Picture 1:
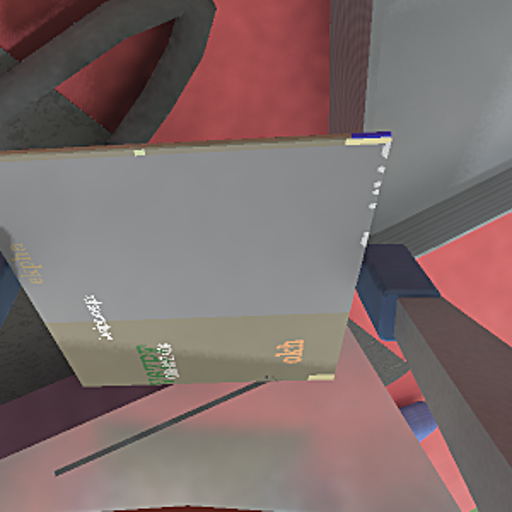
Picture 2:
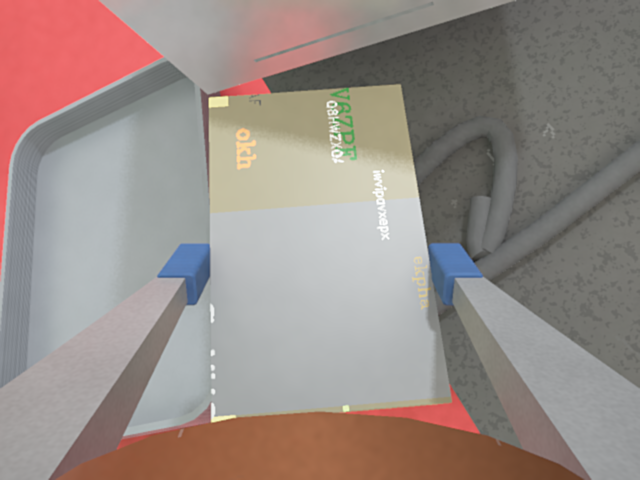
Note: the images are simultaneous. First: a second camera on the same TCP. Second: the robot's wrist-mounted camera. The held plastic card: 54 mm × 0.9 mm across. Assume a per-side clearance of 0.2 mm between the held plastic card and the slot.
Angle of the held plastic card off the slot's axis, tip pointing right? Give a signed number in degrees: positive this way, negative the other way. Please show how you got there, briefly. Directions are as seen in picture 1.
Tip at [207, 381]
50 mm back along its center line: [188, 278]
If it were straight, that would be at [208, 268]
The difference has a component of 20.4 px left
At about 6.22 px/mm, that's 20.4 / 6.22 = 3.3 mm
Its tail end leans asin(3.3 / 50) = 4° that way, so its tip points right
=> 4
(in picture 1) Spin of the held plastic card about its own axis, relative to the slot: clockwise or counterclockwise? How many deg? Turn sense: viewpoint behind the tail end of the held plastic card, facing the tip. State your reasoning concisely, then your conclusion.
Across its tip, its midline runs from [89, 384] to [326, 377]
Matched to the slot, that would run from [97, 432] to [312, 332]
So it's rolled about 24° clockwise
=> Clockwise, 24°
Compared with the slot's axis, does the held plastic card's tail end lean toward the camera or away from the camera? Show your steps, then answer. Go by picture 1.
If it were straight, the held plastic card would be seen about 21° from end-on
It's seen about 19° from end-on
Its tail end leans 21 - 19 = 2° toward the camera, so its tip points away from the camera
=> Toward
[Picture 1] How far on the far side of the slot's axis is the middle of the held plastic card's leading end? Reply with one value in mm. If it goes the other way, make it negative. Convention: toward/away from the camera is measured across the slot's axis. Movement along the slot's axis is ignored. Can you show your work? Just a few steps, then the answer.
Picture 1: tip at [207, 381], slot at [166, 424]
Picture 2: tip at [305, 91], slot at [337, 34]
Let g be the gap along the axis, d the offset away from picture 1's camera, and s the offset to the right in picture 1
s ≈ 9.6 mm
In picture 1 it looks 7.8 mm out along the axis: 0.31 g + 0.95 d - 0.08 s = 7.8
In picture 2 it looks 14.4 mm out along the axis: 0.77 g + 0.64 d = 14.4
Solving: g = 15.4 mm, d = 4.0 mm
=> 4.0
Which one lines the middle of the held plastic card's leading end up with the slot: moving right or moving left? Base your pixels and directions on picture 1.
Left
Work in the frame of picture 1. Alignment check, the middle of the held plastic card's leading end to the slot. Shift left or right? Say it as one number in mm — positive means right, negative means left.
-9.6
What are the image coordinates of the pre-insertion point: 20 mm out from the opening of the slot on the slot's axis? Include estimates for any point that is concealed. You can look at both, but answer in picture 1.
[162, 394]
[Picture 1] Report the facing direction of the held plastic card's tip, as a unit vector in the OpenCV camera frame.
[0.08, 0.49, 0.87]
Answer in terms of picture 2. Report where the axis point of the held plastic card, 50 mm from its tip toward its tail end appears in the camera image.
[319, 260]
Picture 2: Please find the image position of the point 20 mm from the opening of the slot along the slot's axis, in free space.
[339, 95]
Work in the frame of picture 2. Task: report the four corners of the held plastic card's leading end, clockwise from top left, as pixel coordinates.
[213, 96], [395, 84], [395, 86], [214, 98]
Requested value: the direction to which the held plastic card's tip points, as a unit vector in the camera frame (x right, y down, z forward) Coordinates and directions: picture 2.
[-0.08, -0.94, 0.33]
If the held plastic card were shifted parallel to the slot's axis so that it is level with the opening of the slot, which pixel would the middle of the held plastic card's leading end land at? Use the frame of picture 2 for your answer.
[304, 45]
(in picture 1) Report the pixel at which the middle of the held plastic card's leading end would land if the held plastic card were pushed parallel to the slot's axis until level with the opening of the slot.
[206, 405]
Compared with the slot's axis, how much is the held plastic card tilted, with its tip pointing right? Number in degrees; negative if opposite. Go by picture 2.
-4
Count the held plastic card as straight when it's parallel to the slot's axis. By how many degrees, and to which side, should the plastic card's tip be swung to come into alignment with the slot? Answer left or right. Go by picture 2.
4 degrees, right
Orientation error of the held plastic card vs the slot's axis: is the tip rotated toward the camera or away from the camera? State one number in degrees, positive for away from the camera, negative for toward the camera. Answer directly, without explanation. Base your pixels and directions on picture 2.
2
